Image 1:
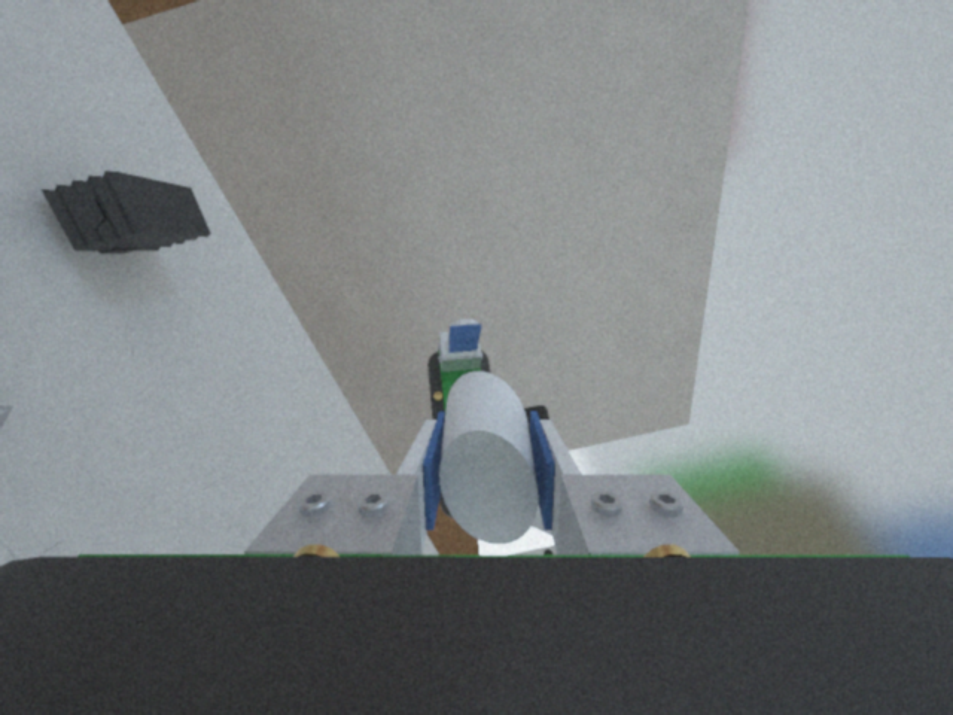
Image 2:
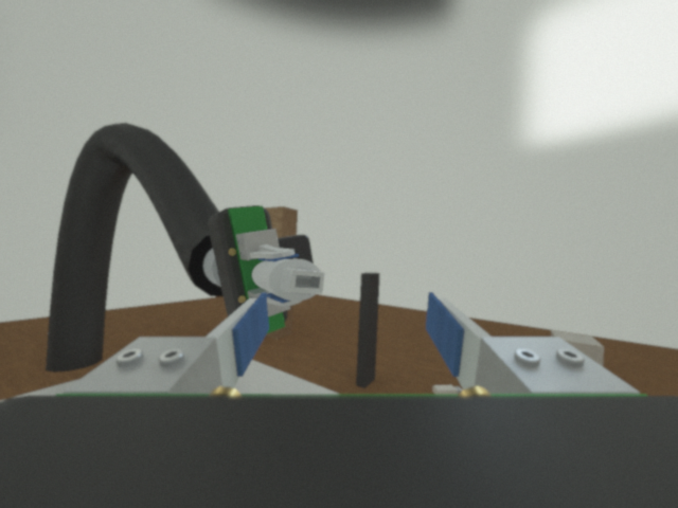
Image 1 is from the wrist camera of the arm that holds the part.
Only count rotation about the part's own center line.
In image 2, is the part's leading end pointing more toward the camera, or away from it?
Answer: toward

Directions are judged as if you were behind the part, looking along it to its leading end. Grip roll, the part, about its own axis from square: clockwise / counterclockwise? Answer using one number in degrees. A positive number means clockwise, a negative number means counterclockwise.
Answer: -18.4

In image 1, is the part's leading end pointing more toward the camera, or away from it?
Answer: away
